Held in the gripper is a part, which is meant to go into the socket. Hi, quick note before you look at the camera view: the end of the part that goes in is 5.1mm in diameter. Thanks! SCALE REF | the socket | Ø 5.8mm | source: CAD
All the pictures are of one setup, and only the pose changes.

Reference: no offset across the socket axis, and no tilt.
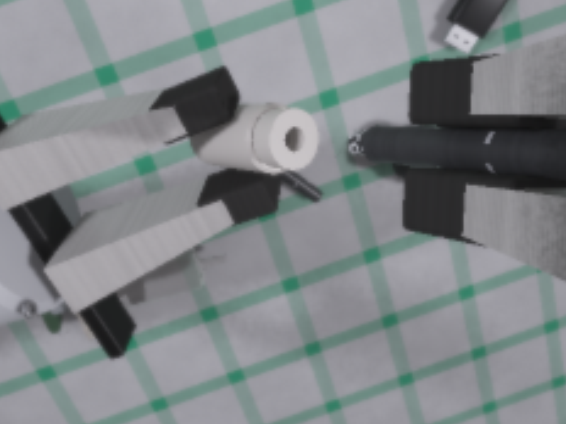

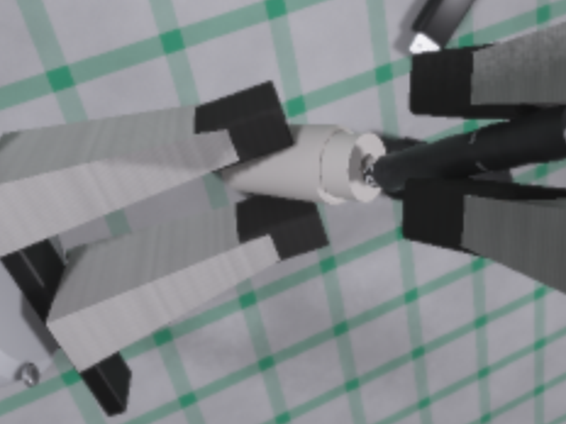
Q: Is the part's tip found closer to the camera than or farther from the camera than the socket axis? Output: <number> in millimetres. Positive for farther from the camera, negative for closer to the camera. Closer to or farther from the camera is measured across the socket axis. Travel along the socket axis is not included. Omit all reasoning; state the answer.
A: 0.3
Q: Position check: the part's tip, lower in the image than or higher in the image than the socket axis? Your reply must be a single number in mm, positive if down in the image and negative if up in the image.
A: 1.7
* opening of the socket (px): (368, 167)
